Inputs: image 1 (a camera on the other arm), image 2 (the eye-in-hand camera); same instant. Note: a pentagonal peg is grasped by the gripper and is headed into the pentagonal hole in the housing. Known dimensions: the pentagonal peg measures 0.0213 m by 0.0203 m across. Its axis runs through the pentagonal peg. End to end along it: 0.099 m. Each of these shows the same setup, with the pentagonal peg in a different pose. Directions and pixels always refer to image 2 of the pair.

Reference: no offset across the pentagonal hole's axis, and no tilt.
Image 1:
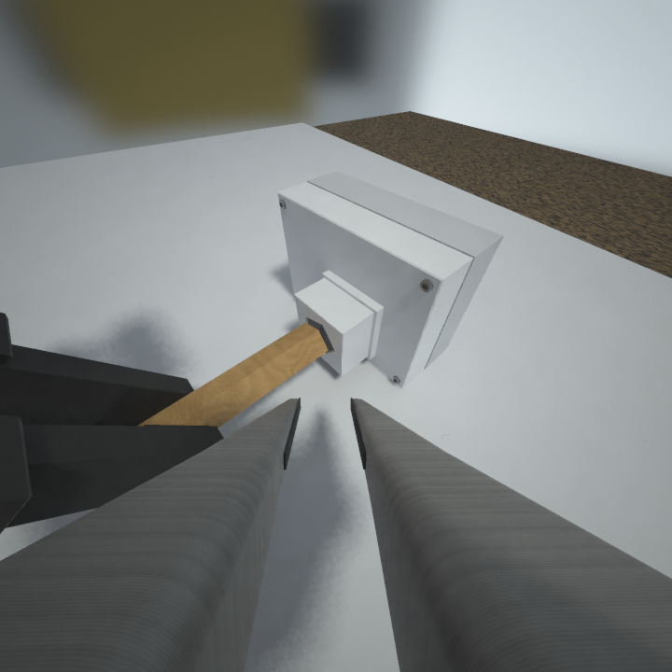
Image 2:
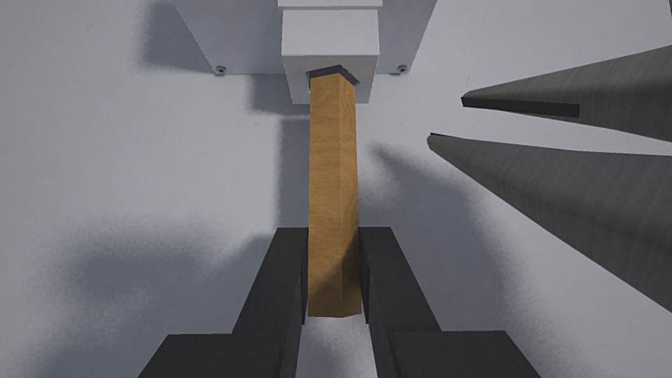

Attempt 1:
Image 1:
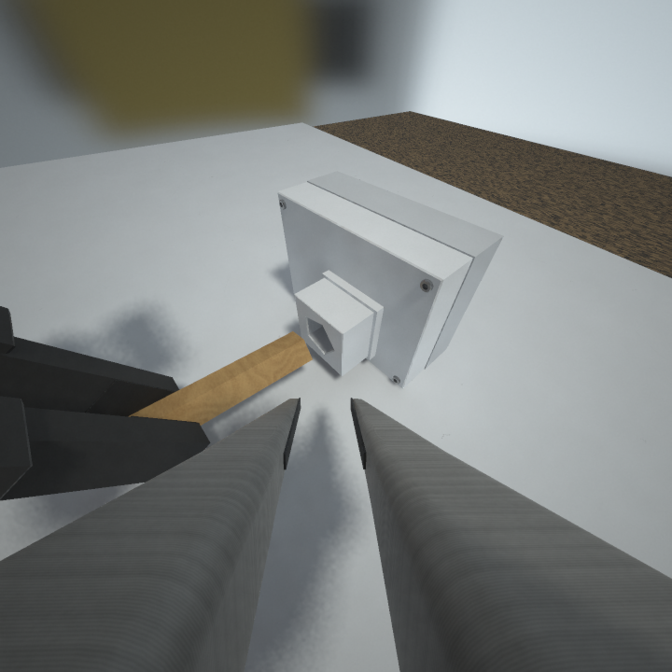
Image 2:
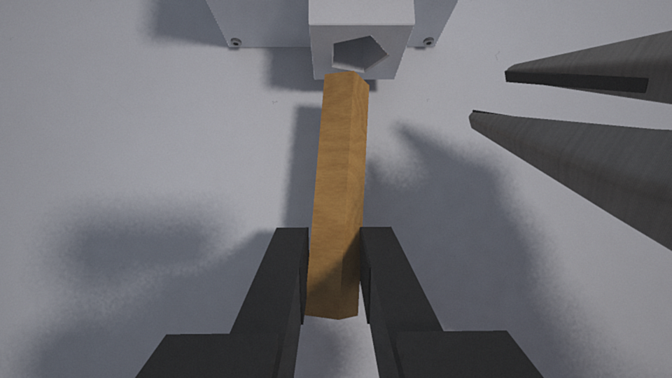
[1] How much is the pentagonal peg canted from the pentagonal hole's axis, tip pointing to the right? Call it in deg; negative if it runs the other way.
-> 4.4

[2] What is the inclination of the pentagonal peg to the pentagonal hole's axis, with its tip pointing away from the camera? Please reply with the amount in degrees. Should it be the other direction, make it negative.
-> 1.5

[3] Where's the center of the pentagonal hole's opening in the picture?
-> (357, 56)
